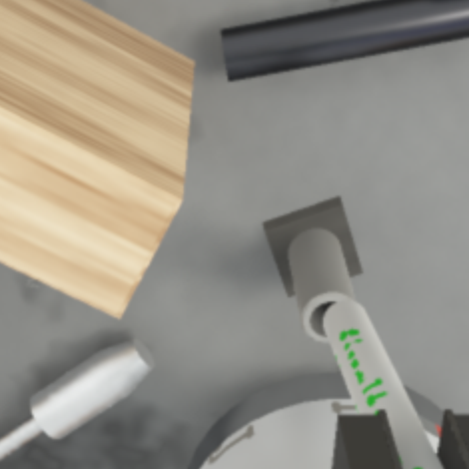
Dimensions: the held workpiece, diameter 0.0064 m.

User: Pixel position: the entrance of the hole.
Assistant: [330, 319]

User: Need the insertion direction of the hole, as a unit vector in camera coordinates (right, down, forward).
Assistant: [0.00, -0.62, 0.79]

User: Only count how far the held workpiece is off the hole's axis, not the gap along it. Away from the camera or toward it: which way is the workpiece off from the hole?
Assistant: toward

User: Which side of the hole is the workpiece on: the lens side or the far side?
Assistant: the lens side

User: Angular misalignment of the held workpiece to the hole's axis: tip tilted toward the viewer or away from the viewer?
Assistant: away

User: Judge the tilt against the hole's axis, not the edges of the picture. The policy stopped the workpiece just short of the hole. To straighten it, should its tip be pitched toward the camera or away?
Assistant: Its tip should be pitched toward the camera.

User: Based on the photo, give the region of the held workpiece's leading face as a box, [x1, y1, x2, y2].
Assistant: [323, 300, 366, 340]

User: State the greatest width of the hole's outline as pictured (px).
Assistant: 42 px

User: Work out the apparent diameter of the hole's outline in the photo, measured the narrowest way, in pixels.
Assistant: 35 px

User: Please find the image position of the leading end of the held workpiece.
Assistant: [344, 320]

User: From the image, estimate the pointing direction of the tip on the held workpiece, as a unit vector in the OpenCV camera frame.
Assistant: [-0.04, -0.51, 0.86]

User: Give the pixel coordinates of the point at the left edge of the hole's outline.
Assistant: [310, 324]

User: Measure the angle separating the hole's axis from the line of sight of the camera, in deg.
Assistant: 31.7°

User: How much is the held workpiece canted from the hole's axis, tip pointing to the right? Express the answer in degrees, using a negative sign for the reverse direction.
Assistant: -4.1

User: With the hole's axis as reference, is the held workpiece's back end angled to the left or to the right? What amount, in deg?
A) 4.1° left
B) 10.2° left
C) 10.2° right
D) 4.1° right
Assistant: D

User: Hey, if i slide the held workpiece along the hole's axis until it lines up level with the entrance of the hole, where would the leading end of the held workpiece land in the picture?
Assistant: [334, 280]

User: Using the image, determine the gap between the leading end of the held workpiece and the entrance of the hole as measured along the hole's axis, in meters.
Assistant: 0.0123 m

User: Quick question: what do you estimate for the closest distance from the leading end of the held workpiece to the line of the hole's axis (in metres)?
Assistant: 0.0071 m
